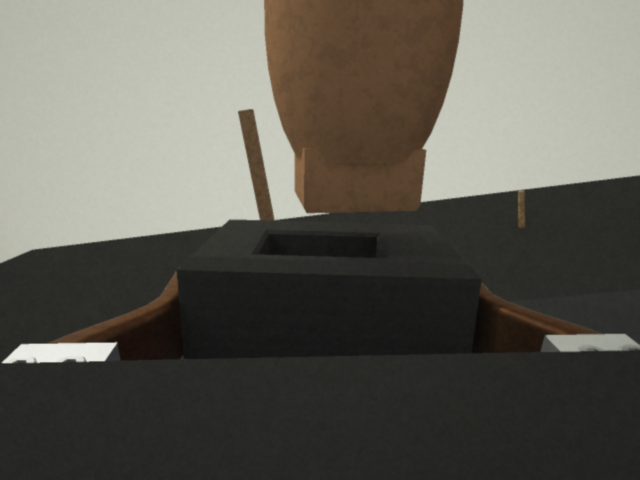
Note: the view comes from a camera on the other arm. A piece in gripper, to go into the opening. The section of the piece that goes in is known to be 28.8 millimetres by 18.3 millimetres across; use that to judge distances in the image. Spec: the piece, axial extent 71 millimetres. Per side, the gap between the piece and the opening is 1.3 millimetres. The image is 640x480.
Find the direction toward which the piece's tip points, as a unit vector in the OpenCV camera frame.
[-0.03, 0.94, 0.33]
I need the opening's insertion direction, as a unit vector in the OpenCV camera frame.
[-0.03, 0.96, 0.28]
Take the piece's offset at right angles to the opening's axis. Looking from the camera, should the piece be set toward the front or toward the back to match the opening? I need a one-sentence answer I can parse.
It should be set toward the front.
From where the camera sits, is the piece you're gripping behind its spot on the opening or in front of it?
Behind
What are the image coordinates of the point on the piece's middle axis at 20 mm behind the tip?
(357, 123)
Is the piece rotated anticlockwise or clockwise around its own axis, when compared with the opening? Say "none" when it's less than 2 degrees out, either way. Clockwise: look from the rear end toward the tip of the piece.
Anticlockwise
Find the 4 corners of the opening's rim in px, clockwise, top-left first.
(269, 230), (377, 233), (386, 257), (256, 253)
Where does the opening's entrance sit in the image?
(322, 242)
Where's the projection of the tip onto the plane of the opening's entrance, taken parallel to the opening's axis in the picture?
(351, 241)
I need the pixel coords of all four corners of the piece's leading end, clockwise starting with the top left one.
(297, 196), (392, 194), (416, 210), (306, 213)
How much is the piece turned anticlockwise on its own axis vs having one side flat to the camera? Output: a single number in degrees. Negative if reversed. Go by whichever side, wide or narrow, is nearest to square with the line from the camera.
16
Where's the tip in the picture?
(353, 203)
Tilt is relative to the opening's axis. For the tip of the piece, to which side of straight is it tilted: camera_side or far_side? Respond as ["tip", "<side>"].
["tip", "far_side"]
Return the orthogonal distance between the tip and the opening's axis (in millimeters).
8 mm
